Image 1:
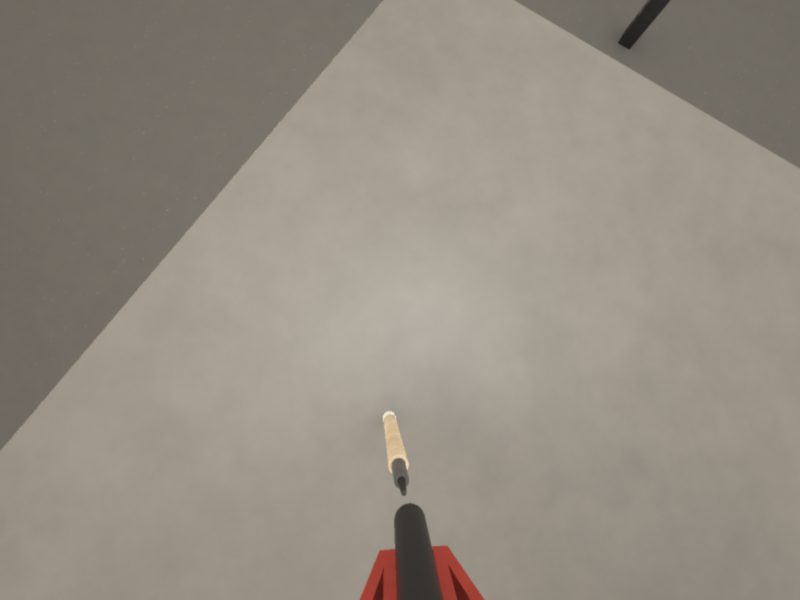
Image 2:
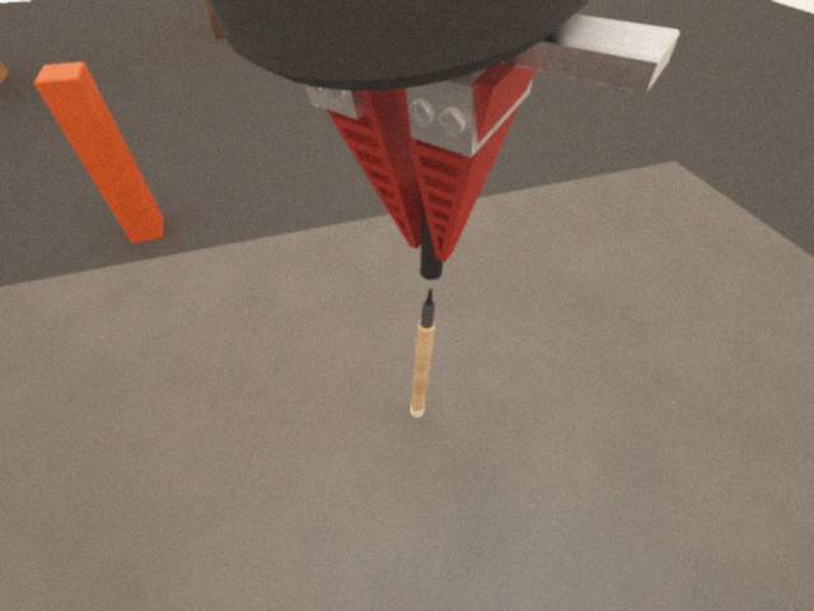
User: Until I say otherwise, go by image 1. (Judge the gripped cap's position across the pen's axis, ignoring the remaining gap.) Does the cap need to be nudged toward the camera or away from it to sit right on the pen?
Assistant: Toward it
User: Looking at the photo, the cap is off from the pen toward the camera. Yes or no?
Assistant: No
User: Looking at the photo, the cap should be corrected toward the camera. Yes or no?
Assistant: Yes
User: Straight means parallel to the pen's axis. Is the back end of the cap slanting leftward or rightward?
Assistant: It slants leftward.
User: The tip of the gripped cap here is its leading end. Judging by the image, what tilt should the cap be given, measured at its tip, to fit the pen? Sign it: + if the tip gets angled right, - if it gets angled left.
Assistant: -2°
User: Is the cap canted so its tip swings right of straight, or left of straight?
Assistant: Right
